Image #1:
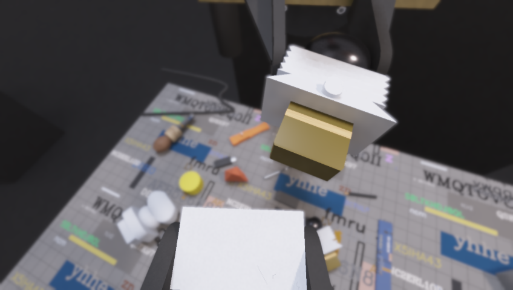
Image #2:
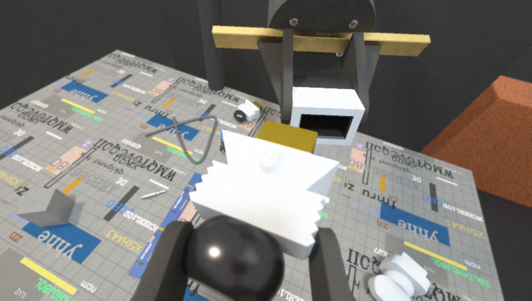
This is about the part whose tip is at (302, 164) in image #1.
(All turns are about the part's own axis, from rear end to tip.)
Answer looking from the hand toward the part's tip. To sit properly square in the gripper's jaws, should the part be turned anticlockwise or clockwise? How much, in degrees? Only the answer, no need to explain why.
3° clockwise

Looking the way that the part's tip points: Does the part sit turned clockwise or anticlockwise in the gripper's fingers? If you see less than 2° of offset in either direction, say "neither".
anticlockwise
